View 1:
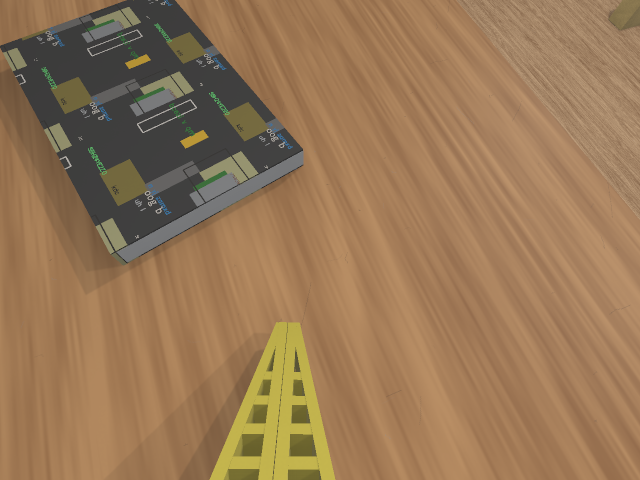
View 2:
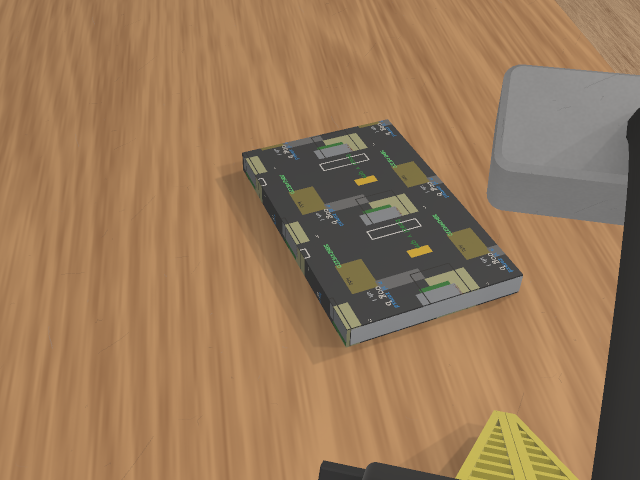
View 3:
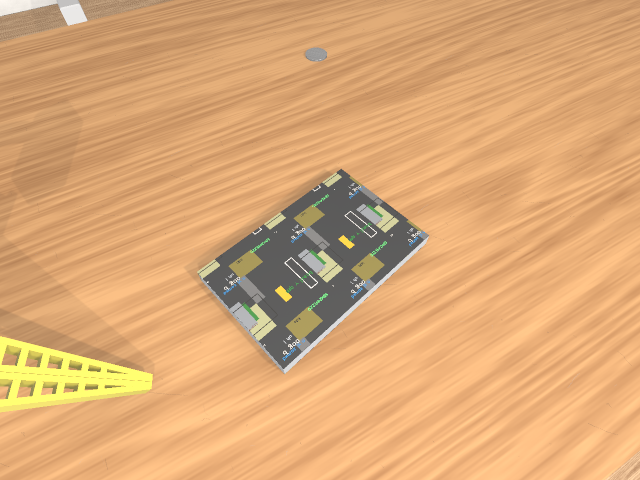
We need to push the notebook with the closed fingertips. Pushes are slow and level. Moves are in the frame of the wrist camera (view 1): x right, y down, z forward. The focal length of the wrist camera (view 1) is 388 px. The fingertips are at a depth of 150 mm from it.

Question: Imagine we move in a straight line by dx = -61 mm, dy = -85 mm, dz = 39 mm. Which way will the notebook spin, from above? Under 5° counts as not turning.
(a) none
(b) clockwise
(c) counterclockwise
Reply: a
